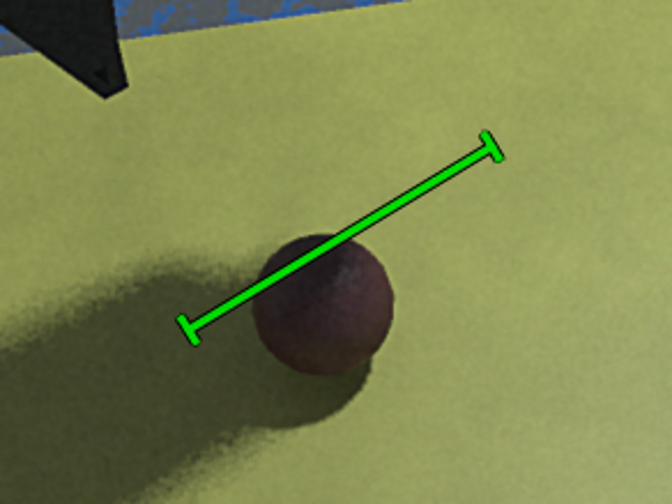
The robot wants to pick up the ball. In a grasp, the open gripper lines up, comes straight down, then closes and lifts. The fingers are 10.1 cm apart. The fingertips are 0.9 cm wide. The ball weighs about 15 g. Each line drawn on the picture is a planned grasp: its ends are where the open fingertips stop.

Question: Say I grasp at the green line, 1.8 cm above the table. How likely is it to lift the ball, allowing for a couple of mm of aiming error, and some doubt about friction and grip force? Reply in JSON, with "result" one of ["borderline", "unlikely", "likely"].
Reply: {"result": "unlikely"}
